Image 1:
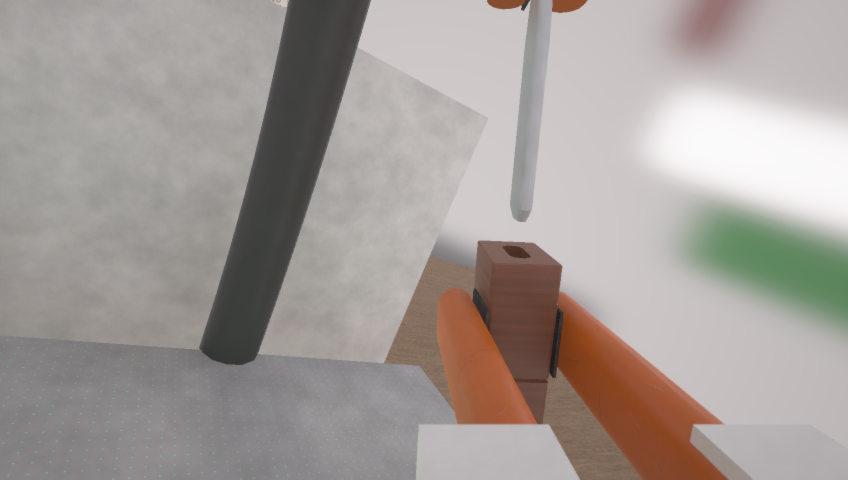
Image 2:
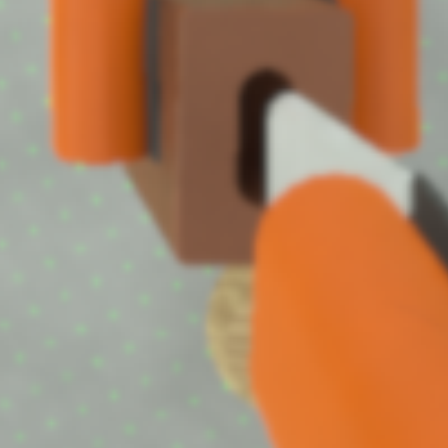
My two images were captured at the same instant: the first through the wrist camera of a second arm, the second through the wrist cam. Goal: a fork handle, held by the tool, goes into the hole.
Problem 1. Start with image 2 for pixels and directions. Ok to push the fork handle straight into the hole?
Yes. It's lined up and straight, so push it straight in.
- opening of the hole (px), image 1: (516, 251)
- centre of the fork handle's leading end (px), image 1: (519, 219)
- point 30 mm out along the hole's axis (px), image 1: (525, 156)
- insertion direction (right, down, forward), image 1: [-0.05, 0.98, 0.22]
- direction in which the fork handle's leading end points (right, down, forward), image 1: [-0.05, 0.98, 0.22]
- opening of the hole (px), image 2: (265, 138)
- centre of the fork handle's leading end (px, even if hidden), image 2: (282, 152)
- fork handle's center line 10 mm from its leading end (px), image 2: (299, 168)
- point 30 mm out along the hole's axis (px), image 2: (318, 185)
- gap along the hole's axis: 10.4 mm
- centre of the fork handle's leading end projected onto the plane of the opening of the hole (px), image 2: (265, 138)
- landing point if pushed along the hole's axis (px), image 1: (516, 251)
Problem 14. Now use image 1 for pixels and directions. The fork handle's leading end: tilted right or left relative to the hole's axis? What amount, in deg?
0°
